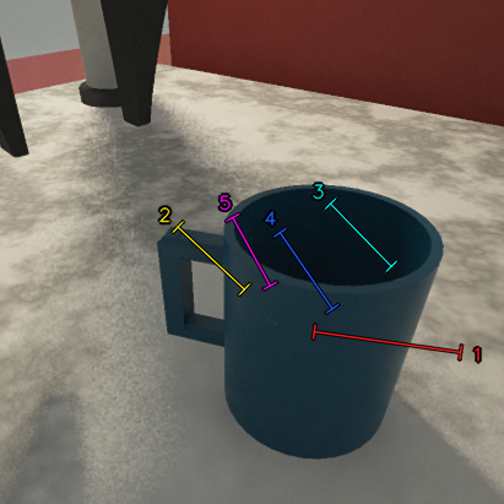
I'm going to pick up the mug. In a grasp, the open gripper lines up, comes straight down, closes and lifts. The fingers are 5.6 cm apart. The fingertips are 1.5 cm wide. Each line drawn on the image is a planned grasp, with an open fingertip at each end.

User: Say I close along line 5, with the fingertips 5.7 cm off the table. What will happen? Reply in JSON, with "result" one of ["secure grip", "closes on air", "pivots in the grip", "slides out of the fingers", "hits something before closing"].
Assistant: {"result": "secure grip"}
